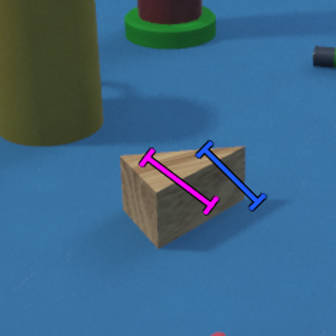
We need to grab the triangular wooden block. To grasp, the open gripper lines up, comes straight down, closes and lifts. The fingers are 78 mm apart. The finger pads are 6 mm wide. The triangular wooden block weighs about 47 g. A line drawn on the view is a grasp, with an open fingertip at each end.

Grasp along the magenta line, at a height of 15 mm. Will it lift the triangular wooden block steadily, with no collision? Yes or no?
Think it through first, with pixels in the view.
Open fingertips: [147, 157] and [211, 205]
Way in: clear.
The fingers overlap it by 24 mm from their tips.
Width at the pads: 29 mm
Once gripped, the pads press on it about 20° from head-on.
Weight: about 47 g
Center of mass: [175, 191], 13 mm horizontally from the middle of where it's gripped
The pads can hold that.
Answer: Yes
